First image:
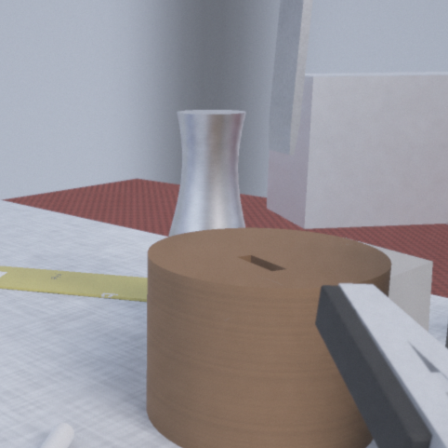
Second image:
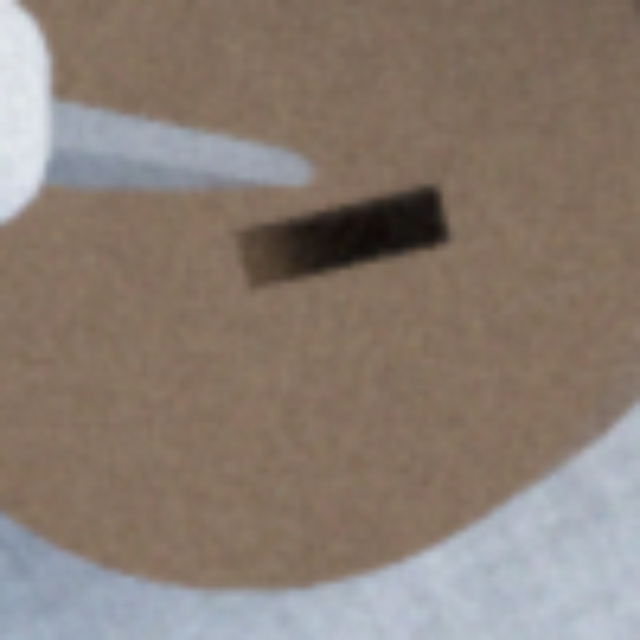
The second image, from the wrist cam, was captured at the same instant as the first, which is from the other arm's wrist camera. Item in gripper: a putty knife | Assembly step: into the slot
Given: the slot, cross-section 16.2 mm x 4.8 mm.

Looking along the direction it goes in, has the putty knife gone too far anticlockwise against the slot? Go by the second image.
No
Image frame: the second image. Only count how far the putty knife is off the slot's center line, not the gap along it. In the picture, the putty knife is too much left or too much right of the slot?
Too much left
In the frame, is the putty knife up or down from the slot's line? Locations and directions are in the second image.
It's up from the line in the frame.
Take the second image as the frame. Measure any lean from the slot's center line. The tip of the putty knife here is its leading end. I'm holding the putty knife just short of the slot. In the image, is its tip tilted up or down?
Down
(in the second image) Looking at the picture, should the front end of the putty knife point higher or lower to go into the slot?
higher
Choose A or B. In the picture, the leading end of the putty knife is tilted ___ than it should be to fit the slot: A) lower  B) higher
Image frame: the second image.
A
